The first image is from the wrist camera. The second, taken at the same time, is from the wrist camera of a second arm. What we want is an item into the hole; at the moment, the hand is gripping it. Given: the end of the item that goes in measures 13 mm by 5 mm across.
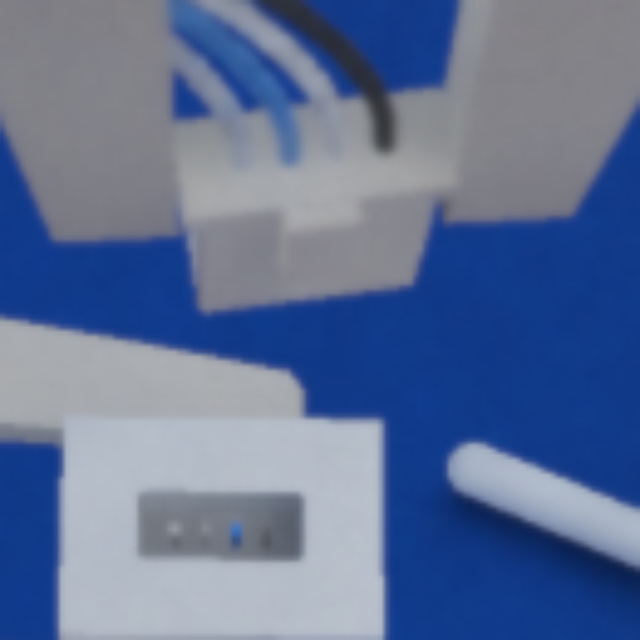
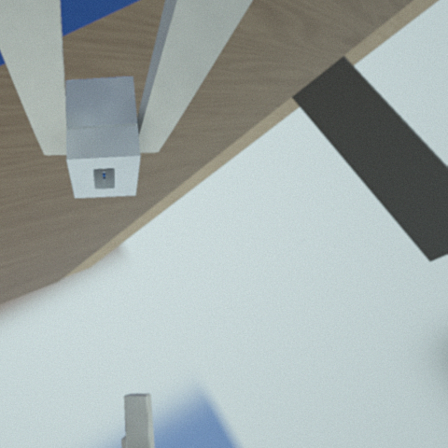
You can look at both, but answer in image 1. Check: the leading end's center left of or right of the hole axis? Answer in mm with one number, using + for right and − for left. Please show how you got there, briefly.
Leading end at [301, 260], hole at [221, 525]
Gap along the axis ≈ 51.6 mm
Pushed straight in, it lands at [274, 464]
Its miss has a component of 53.4 px right
Scale that way ≈ 12.37 px/mm
Offset = 53.4 / 12.37 = 4.3 mm
Answer: +4.3
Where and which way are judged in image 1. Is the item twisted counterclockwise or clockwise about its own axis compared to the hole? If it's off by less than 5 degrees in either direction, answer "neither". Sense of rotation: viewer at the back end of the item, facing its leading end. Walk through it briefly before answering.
Across its leading end, its midline runs from [193, 274] to [408, 246]
Matched to the hole, that would run from [192, 259] to [409, 261]
So it's rolled about 8° counterclockwise
Answer: counterclockwise
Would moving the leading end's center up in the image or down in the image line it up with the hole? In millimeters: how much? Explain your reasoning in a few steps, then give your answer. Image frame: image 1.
Leading end at [301, 260], hole at [221, 525]
Gap along the axis ≈ 51.6 mm
Pushed straight in, it lands at [274, 464]
Its miss has a component of 60.8 px up in the image
Scale that way ≈ 12.07 px/mm
Offset = 60.8 / 12.07 = 5.0 mm
Answer: 5.0 mm down
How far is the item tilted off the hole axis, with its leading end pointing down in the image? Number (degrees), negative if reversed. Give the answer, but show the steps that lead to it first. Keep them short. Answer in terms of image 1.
Leading end at [301, 260]
10 mm back along its center line: [307, 206]
If it were straight, that would be at [308, 203]
The difference has a component of 2.9 px down in the image
At about 16.82 px/mm, that's 2.9 / 16.82 = 0.2 mm
Its back end leans asin(0.2 / 10) = 1° that way, so its leading end points up in the image
Answer: -1
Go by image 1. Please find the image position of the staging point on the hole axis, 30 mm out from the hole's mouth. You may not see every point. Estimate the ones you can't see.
[225, 432]
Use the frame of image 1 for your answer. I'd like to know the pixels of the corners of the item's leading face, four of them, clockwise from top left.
[188, 235], [401, 207], [414, 286], [199, 314]
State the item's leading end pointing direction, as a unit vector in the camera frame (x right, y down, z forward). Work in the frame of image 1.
[0.03, 0.27, 0.96]
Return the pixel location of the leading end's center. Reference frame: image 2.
[138, 394]
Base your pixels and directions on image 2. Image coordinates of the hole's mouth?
[104, 179]
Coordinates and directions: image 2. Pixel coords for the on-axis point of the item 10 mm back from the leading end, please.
[140, 445]
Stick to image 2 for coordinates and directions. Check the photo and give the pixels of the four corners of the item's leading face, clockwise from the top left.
[123, 395], [130, 393], [151, 393], [146, 395]
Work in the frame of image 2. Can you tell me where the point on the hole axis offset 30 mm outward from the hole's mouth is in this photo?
[110, 293]
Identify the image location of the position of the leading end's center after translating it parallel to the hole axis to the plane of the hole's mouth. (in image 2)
[123, 184]
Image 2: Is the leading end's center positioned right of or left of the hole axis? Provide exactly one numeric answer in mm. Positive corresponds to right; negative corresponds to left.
+5.0
